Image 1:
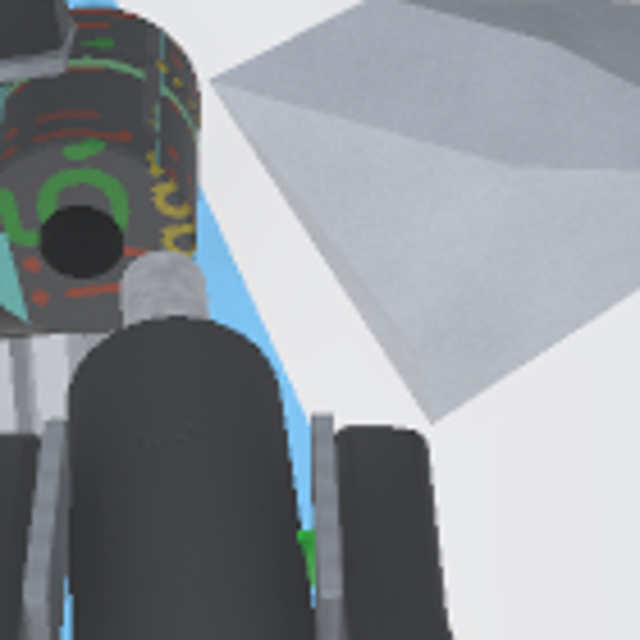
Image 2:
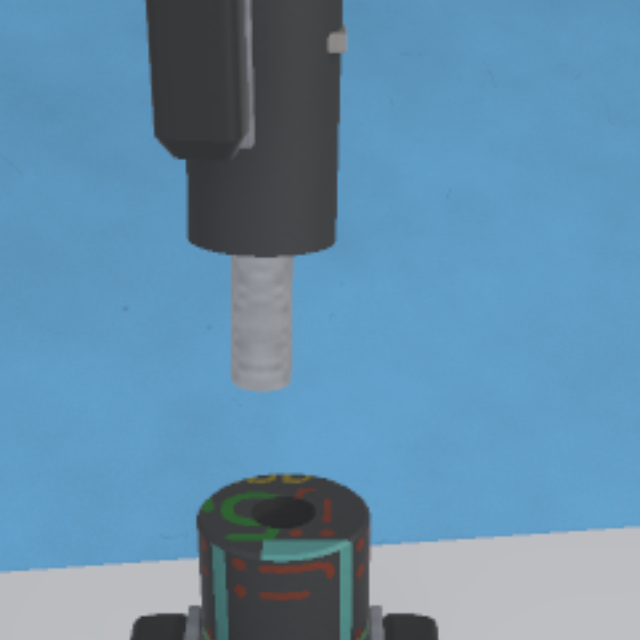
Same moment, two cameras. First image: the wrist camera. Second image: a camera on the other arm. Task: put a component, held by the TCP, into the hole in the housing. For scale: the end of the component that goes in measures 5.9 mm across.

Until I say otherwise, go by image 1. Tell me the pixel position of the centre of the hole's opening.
[81, 242]
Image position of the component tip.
[163, 284]
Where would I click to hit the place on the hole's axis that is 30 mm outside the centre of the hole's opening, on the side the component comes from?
[53, 486]
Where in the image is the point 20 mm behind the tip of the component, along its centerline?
[178, 458]
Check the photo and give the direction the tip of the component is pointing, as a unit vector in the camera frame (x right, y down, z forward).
[-0.10, -0.56, 0.82]
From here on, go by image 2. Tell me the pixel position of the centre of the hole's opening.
[283, 512]
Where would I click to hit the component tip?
[261, 381]
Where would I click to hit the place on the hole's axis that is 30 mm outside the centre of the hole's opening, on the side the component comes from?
[276, 215]
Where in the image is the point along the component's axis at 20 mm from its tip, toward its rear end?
[262, 178]
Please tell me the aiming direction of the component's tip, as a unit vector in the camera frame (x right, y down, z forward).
[-0.03, 0.90, 0.43]
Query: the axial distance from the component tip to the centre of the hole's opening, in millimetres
11.0
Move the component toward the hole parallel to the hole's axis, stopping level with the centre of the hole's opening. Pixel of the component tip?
[264, 479]
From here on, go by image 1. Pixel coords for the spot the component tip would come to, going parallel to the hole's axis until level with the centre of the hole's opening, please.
[167, 204]
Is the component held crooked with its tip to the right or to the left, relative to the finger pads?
Left
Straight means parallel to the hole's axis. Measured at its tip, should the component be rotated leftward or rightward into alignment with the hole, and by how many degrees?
Rightward, 4°
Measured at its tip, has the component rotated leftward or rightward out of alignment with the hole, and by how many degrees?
Leftward, 4°
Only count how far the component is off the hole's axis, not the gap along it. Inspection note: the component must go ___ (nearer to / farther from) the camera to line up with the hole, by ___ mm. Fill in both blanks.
Farther from, 3.9 mm
